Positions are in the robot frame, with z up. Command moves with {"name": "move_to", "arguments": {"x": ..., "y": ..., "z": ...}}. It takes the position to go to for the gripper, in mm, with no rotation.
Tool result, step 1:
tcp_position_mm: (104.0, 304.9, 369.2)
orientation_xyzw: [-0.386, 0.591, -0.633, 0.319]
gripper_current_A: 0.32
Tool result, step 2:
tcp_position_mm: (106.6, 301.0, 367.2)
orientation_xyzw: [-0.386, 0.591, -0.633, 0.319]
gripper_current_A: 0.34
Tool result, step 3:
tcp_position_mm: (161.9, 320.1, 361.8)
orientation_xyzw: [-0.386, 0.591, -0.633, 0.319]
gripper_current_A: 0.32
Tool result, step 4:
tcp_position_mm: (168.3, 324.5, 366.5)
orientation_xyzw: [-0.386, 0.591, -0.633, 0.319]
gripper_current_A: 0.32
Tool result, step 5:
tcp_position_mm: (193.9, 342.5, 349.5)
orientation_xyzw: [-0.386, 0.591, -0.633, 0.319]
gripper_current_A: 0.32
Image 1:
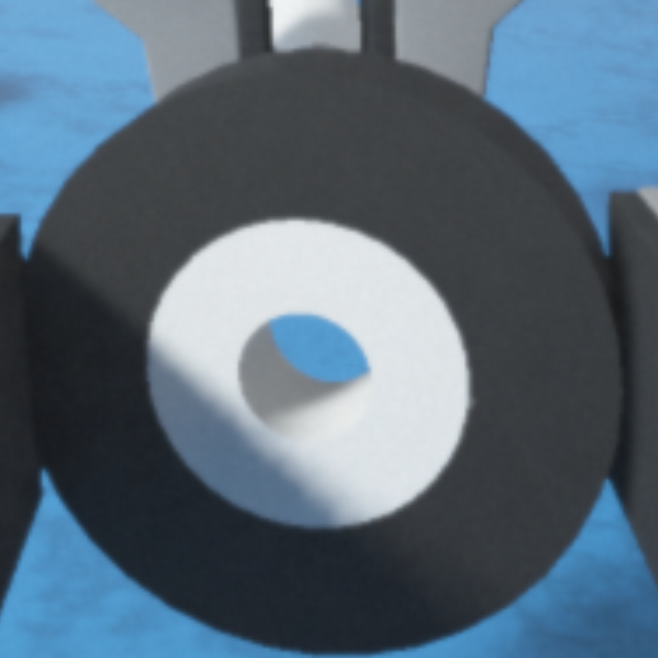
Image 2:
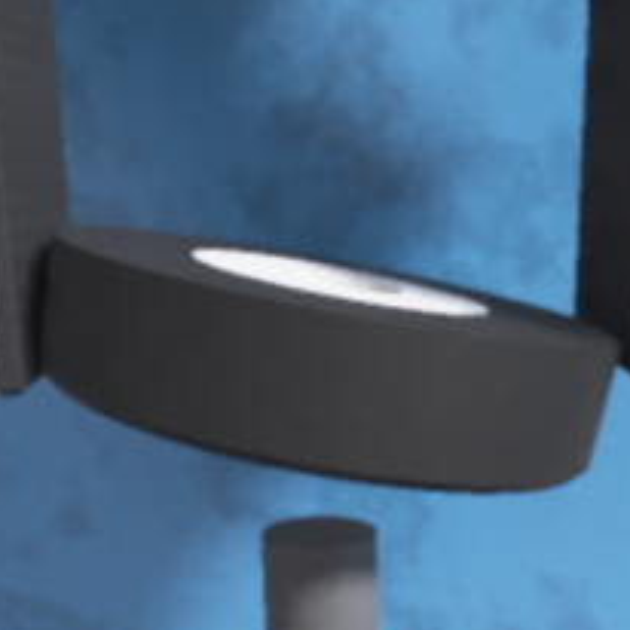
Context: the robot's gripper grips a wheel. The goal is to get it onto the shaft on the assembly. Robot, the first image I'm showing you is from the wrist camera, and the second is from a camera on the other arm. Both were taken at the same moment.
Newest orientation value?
[-0.386, 0.591, -0.633, 0.319]

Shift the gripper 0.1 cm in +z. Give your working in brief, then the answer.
Now at (193.9, 342.5, 349.5)
Move by (0.0, 0.0, 1.0)
x: 193.9 + 0.0 = 193.9
y: 342.5 + 0.0 = 342.5
z: 349.5 + 1.0 = 350.5
Final answer: {"name": "move_to", "arguments": {"x": 193.9, "y": 342.5, "z": 350.5}}

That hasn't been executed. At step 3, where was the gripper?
(161.9, 320.1, 361.8)
